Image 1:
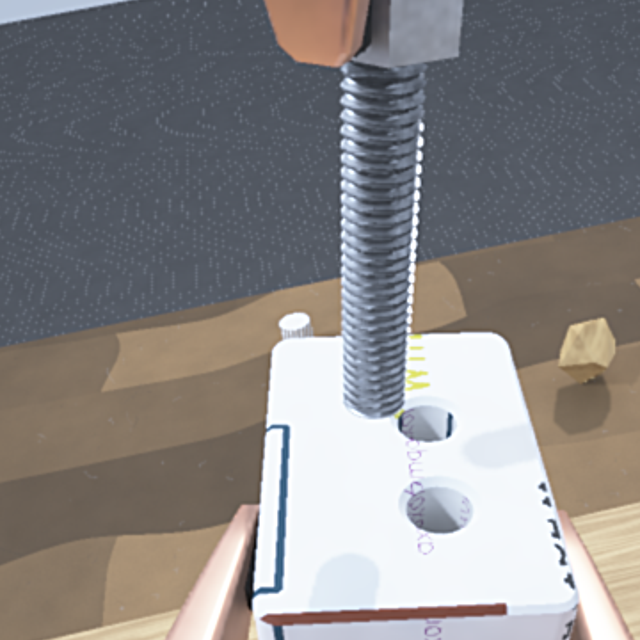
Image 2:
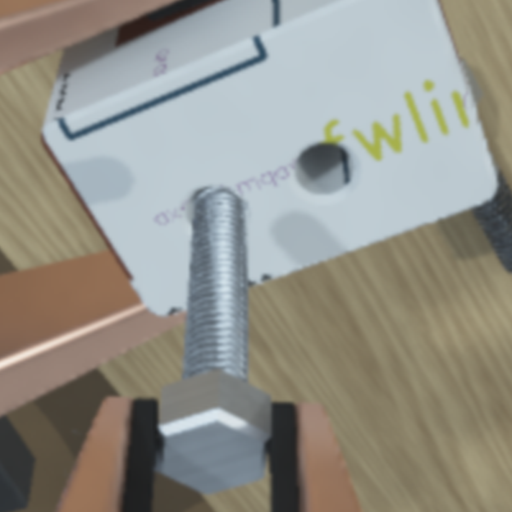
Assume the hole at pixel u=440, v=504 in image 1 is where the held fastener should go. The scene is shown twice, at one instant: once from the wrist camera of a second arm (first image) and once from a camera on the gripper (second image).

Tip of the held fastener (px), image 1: x=373, y=401
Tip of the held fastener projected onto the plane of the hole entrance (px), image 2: x=222, y=159
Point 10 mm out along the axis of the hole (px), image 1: x=445, y=425
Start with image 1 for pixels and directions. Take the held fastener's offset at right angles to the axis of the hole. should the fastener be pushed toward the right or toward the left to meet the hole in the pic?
toward the right
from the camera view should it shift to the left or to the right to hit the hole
to the right
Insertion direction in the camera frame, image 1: [-0.01, 0.71, 0.70]
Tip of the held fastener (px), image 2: x=220, y=208
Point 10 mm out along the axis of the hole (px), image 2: x=212, y=265
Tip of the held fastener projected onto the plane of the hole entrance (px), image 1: x=374, y=479
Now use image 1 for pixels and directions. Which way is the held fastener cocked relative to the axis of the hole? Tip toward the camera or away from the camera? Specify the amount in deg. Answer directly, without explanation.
Away, 1 degree
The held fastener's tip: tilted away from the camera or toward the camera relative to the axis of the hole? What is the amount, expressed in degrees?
Away, 1 degree
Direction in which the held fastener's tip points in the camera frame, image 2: [-0.01, -0.71, 0.71]
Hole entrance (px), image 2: x=214, y=215
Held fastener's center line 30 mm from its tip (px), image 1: x=384, y=47
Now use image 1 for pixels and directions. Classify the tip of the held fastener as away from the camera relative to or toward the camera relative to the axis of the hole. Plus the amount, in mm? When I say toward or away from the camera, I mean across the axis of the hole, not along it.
Away, 3 mm
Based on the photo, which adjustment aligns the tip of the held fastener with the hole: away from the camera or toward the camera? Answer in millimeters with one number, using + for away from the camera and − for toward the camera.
-3
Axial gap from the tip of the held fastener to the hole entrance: 10 mm
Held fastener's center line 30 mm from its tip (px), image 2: x=214, y=410
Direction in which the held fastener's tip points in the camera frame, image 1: [-0.04, 0.70, 0.71]
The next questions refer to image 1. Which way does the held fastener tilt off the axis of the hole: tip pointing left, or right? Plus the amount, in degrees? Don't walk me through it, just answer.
Left, 2 degrees
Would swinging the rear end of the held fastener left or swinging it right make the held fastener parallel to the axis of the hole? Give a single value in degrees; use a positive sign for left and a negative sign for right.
+2
